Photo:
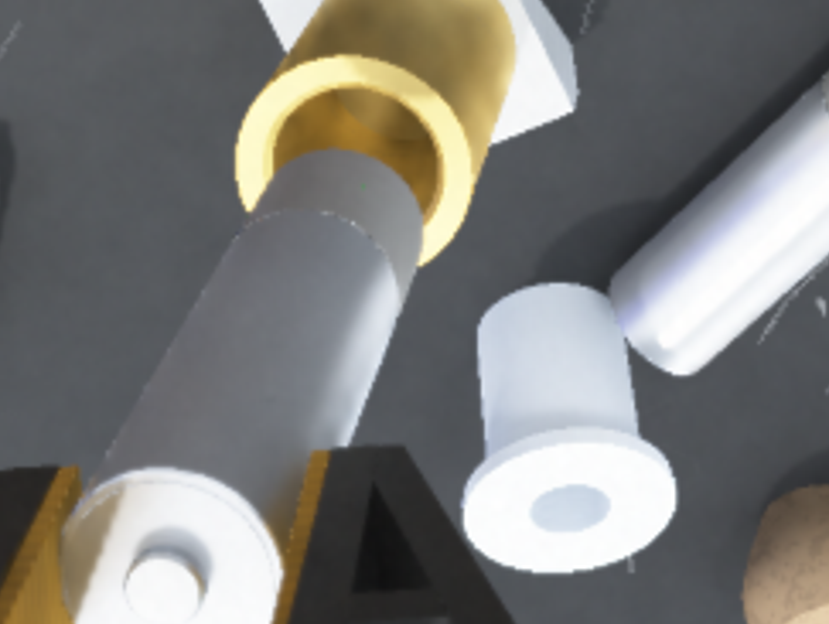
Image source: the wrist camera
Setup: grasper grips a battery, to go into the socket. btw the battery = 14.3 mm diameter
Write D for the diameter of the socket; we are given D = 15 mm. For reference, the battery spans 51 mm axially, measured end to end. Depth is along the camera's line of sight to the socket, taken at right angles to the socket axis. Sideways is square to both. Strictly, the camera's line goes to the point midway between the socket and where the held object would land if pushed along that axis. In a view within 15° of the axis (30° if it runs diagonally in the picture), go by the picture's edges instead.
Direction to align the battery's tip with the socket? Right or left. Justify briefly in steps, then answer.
Tip at (340, 228), socket at (353, 169)
Gap along the axis ≈ 12.2 mm
Pushed straight in, it lands at (368, 169)
Its miss has a component of 13.3 px right
Scale that way ≈ 11.32 px/mm
Offset = 13.3 / 11.32 = 1.2 mm
Answer: Left

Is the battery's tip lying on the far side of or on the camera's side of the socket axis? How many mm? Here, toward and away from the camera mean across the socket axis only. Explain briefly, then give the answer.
Tip at (340, 228), socket at (353, 169)
Gap along the axis ≈ 12.2 mm
Pushed straight in, it lands at (368, 169)
Its miss has a component of 7.4 px towards the camera
Scale that way ≈ 10.5 px/mm
Offset = 7.4 / 10.5 = 0.7 mm
Answer: 0.7 mm to the camera's side

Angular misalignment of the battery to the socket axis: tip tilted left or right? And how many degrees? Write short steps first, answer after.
Tip at (340, 228)
50 mm back along its center line: (168, 580)
If it were straight, that would be at (168, 580)
The difference has a component of 0.0 px left
At about 16.53 px/mm, that's 0.0 / 16.53 = 0.0 mm
Its tail end leans asin(0.0 / 50) = 0° that way
Answer: 0 deg

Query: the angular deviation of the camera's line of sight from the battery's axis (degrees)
27

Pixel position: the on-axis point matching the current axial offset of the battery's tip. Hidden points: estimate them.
(323, 228)
